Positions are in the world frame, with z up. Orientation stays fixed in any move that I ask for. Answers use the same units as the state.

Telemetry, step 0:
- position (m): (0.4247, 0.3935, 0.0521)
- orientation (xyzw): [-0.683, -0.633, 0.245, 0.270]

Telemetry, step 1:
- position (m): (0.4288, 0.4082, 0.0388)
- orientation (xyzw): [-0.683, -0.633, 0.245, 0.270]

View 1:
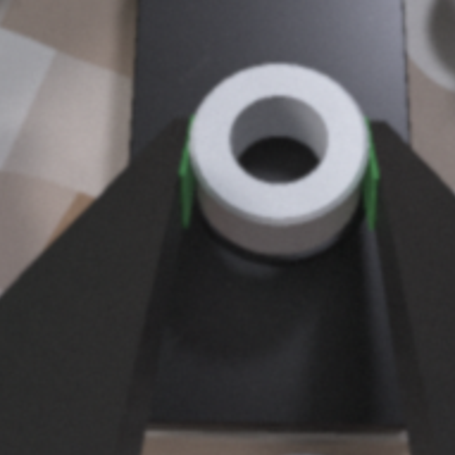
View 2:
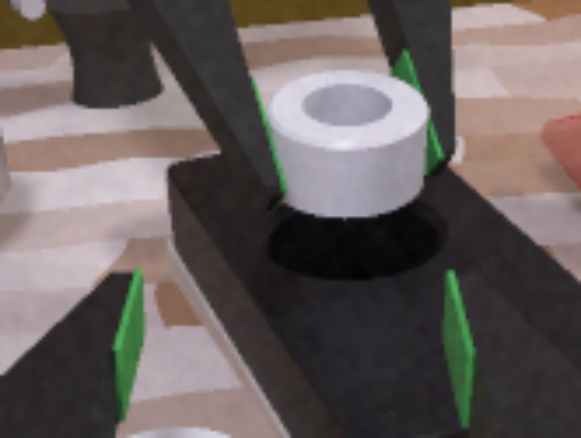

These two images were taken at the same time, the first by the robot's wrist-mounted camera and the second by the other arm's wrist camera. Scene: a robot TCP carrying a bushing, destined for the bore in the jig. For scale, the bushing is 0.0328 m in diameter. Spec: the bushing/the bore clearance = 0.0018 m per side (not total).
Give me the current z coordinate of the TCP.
0.0388 m
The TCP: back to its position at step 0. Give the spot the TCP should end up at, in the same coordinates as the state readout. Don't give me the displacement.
(0.4247, 0.3935, 0.0521)
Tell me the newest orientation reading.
[-0.683, -0.633, 0.245, 0.270]
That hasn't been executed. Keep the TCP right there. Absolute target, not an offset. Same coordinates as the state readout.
(0.4288, 0.4082, 0.0388)
